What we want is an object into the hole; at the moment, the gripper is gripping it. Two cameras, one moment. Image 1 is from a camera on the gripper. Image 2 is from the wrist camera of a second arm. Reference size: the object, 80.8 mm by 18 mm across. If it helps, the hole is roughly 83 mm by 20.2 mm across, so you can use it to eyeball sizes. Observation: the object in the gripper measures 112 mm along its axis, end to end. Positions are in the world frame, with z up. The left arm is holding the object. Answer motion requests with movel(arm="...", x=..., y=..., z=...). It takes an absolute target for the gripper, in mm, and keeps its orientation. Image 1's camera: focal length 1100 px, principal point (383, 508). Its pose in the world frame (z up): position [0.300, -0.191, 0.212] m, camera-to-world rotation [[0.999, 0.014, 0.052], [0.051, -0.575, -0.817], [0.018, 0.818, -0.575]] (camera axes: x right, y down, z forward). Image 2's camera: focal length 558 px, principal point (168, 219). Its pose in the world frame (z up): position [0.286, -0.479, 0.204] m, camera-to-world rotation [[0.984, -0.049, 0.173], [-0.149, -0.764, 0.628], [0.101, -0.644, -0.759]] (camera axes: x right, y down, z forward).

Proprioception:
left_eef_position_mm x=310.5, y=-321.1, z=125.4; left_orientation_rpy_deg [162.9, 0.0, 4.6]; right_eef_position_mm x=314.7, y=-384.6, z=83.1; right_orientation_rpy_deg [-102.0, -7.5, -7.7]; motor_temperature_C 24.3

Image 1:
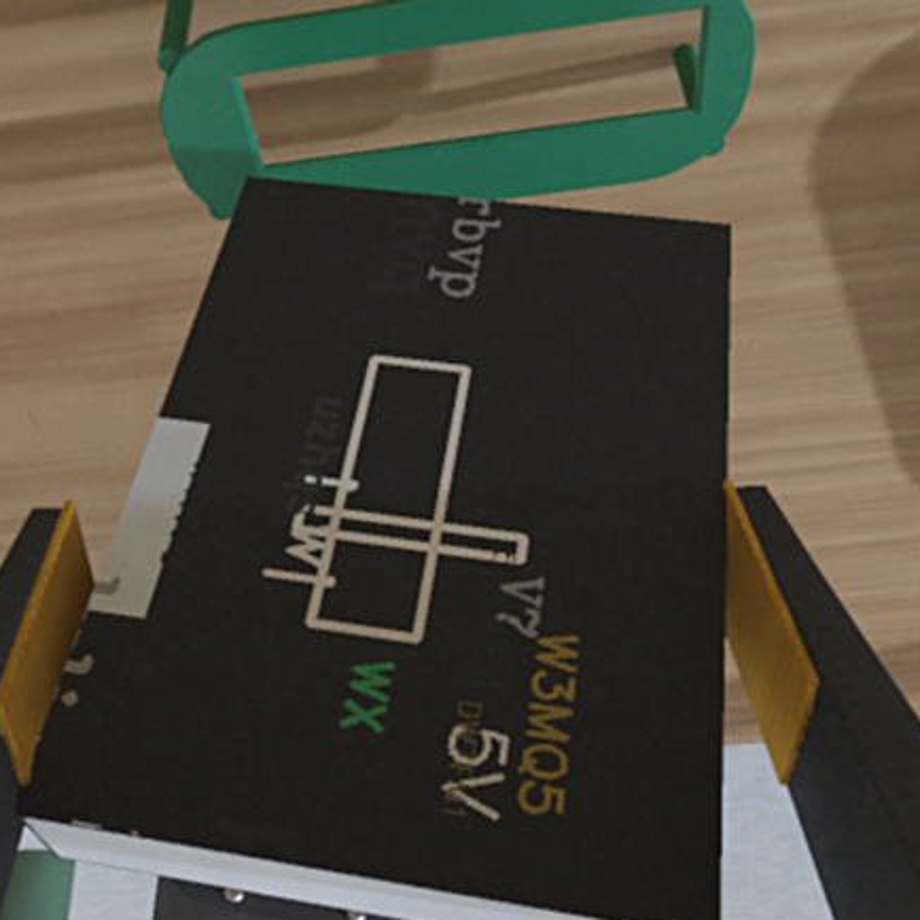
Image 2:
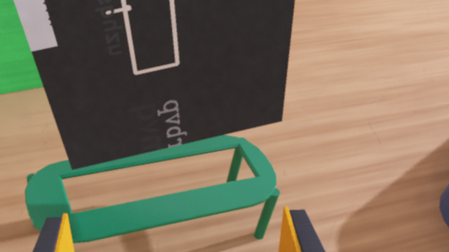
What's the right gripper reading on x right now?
314.7 mm
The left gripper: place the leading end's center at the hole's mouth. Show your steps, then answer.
Now at x=310.5, y=-321.1, z=125.4
Move by x=-0.5, y=6.4, z=-31.6
x: 310.5 - 0.5 = 310.0
y: -321.1 + 6.4 = -314.7
z: 125.4 - 31.6 = 93.8
Answer: movel(arm="left", x=310.0, y=-314.7, z=93.8)
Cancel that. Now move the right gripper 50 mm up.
movel(arm="right", x=314.7, y=-384.6, z=133.1)
